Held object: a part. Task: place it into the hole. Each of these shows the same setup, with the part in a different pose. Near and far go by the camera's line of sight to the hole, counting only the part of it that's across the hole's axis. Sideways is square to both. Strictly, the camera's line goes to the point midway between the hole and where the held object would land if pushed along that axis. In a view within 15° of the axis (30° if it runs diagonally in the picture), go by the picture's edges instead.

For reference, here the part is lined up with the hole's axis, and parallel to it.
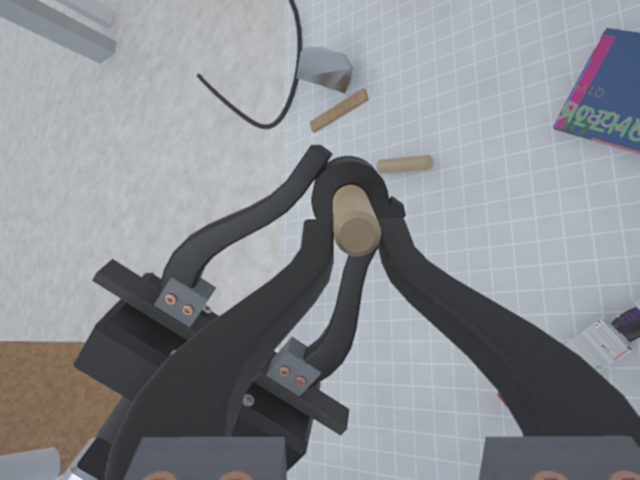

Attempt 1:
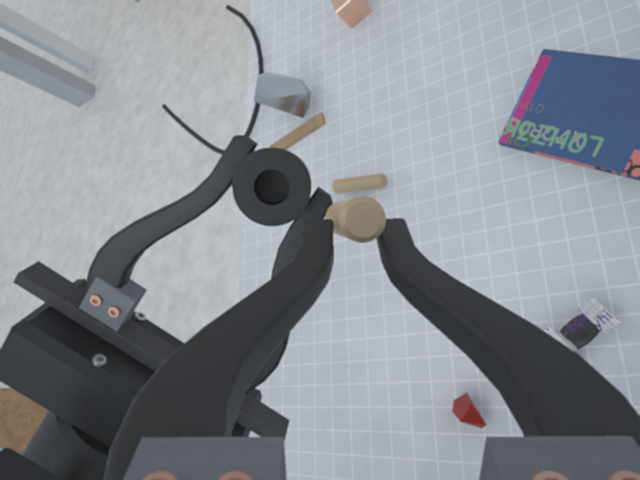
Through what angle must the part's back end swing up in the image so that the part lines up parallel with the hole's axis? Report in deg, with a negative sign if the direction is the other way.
-6.7
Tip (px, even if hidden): (342, 218)
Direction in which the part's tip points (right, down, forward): [-0.07, -0.04, 1.00]

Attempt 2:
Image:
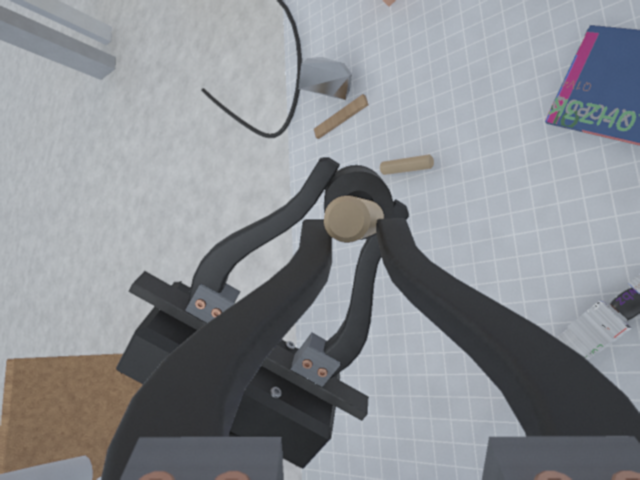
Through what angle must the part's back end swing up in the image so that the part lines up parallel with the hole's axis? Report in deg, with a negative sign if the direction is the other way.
-11.5
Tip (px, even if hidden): (366, 218)
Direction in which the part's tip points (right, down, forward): [0.20, -0.04, 0.98]

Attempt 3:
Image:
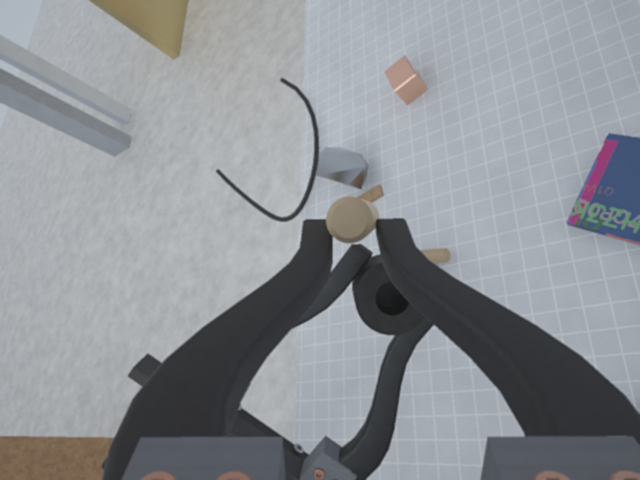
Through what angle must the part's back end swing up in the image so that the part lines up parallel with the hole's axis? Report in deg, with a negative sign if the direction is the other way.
-1.0
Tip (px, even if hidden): (362, 217)
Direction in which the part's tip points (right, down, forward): [0.15, -0.05, 0.99]

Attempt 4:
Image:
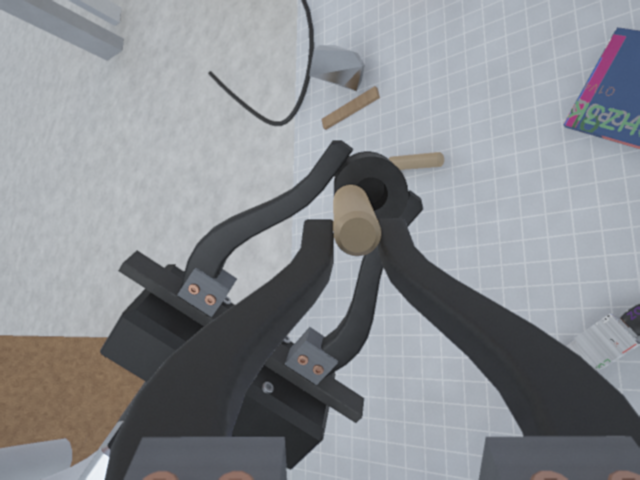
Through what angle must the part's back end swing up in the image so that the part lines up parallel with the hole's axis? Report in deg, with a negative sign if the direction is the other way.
-0.2
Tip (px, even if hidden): (350, 201)
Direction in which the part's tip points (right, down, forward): [0.01, -0.25, 0.97]

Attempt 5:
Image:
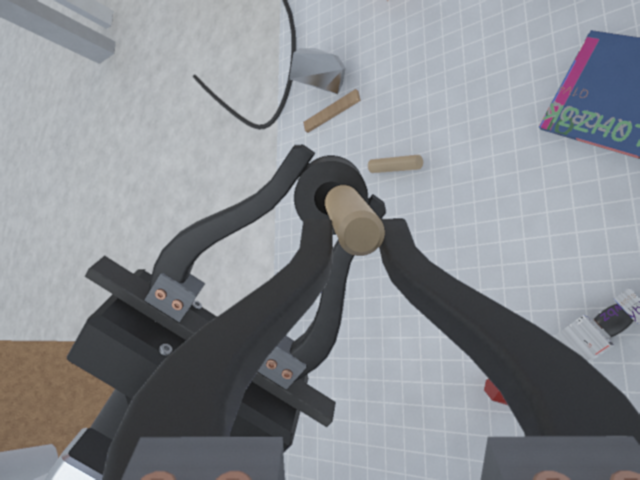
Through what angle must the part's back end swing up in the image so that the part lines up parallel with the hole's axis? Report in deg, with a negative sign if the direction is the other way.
-0.2
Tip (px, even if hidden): (342, 202)
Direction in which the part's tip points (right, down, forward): [-0.07, -0.24, 0.97]

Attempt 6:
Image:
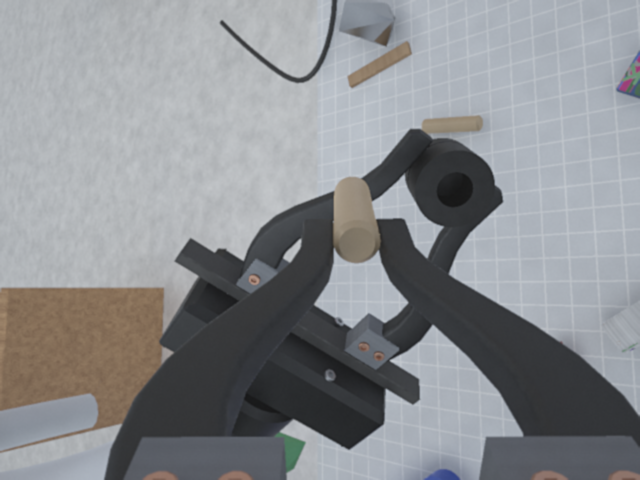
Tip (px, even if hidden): (351, 192)
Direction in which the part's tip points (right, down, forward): [0.03, -0.36, 0.93]
